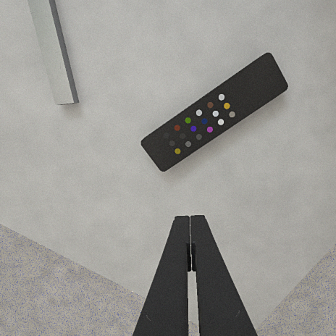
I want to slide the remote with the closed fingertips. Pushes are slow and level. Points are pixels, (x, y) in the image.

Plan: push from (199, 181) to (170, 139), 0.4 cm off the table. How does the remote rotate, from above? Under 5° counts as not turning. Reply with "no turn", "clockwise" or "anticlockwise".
clockwise
